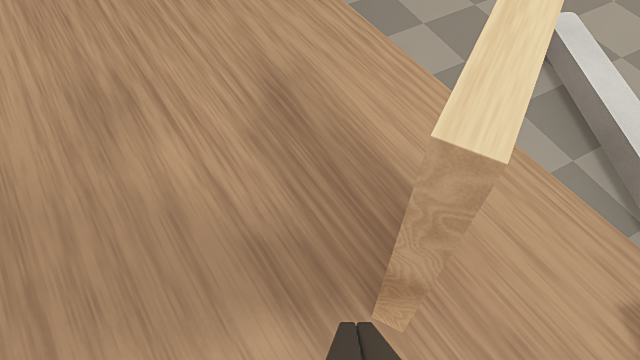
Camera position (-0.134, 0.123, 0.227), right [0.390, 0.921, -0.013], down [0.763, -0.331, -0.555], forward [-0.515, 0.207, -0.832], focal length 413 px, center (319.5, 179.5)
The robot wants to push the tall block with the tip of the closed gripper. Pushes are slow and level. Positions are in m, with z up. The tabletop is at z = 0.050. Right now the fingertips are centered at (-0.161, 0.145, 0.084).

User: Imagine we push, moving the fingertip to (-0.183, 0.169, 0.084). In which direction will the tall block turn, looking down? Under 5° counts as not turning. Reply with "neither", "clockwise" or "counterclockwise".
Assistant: clockwise
